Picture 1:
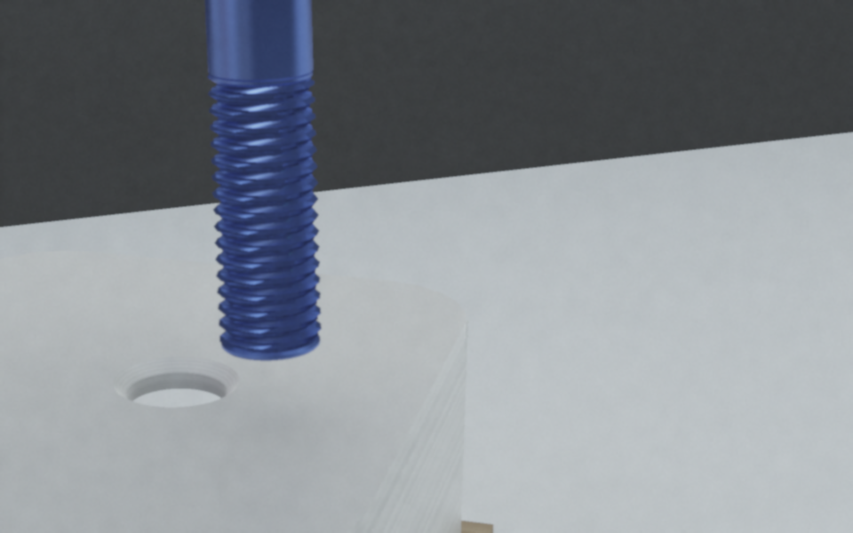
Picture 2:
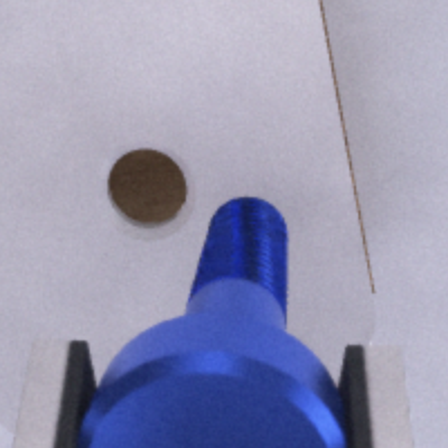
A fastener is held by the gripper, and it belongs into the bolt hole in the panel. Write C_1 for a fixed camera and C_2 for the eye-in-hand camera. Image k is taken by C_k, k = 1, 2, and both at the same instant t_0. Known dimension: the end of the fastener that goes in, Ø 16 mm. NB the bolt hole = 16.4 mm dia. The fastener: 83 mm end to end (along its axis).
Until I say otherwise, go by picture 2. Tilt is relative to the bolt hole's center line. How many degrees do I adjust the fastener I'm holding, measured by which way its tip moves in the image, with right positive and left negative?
-4°

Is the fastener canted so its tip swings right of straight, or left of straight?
Right

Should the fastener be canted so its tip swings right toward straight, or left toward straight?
Left

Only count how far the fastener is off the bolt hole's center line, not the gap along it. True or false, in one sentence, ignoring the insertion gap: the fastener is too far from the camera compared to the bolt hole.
True, it is too far from the camera.

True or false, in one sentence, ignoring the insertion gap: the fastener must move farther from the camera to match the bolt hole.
False, it must not move farther from the camera.

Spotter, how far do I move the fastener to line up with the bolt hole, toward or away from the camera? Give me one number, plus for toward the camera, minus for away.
+1 mm

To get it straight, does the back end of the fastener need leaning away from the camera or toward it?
Away from the camera

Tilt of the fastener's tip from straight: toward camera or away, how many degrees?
Away, 2°

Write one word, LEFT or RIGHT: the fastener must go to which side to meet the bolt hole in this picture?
LEFT

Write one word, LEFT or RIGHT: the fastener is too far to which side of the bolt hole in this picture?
RIGHT
